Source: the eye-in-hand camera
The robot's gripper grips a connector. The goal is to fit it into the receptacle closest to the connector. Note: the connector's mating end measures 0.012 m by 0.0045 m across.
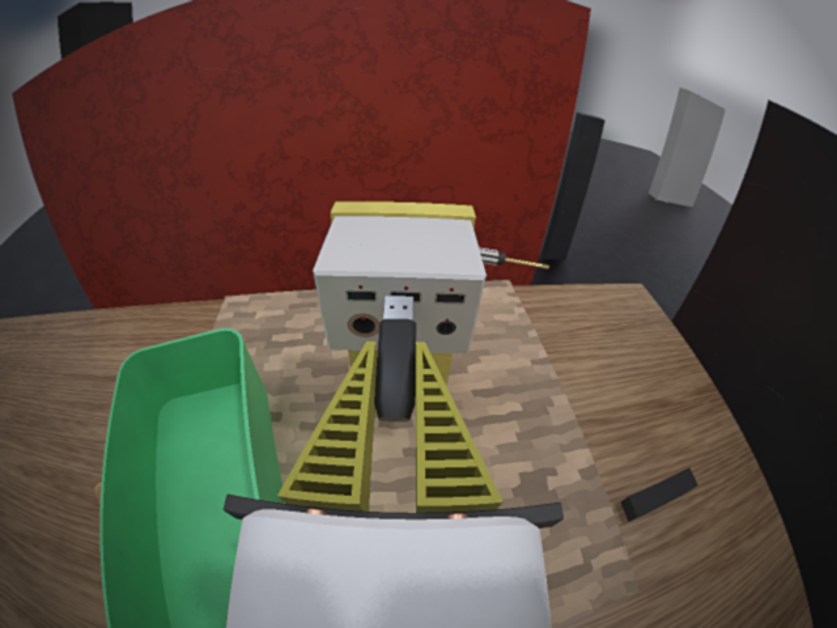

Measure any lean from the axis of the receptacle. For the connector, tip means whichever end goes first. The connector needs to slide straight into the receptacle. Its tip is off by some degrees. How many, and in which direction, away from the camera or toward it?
14 degrees, toward the camera.
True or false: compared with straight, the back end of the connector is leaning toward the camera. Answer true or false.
false
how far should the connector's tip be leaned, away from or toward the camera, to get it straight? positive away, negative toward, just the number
+14°
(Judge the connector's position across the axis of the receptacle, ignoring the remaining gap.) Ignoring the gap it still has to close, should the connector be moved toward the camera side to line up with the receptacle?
No
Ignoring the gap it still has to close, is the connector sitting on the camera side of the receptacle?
Yes
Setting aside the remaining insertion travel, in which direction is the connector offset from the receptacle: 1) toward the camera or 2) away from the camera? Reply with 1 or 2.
1
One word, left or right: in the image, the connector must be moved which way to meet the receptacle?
right
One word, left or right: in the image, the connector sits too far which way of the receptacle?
left
